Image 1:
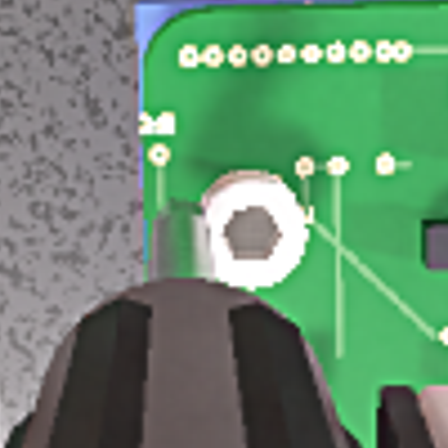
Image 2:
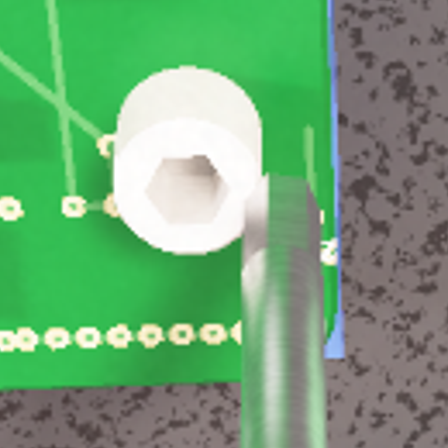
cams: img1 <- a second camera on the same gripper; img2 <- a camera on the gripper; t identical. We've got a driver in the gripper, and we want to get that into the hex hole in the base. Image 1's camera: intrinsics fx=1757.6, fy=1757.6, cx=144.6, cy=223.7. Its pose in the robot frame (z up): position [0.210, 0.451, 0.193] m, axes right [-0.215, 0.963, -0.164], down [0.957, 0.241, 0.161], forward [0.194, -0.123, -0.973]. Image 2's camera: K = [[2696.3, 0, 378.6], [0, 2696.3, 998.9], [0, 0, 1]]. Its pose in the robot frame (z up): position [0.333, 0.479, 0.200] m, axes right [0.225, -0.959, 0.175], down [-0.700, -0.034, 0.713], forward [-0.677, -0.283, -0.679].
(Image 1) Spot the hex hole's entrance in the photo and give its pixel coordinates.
(251, 234)
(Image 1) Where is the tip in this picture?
(181, 224)
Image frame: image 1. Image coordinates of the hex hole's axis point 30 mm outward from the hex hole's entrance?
(266, 298)
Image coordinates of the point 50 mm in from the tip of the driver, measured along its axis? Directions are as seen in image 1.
(183, 343)
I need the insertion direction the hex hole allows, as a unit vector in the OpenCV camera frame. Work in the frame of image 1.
[0.02, -0.16, 0.99]
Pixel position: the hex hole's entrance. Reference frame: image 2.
(187, 190)
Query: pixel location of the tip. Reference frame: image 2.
(282, 204)
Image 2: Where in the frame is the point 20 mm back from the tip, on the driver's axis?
(283, 364)
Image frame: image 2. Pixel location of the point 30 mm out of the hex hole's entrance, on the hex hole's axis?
(178, 440)
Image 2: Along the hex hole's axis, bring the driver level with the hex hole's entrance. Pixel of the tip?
(282, 203)
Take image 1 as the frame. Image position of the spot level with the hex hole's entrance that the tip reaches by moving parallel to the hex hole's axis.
(181, 224)
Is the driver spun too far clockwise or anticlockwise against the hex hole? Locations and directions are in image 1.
clockwise
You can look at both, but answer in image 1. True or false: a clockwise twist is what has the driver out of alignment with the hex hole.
True
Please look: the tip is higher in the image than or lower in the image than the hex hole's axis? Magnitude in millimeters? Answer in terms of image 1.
Higher, 1.0 mm
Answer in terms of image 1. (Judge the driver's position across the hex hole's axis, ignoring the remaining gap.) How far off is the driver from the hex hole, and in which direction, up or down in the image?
1.0 mm up
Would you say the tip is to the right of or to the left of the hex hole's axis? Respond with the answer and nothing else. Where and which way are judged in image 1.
Left
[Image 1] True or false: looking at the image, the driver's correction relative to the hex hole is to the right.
True
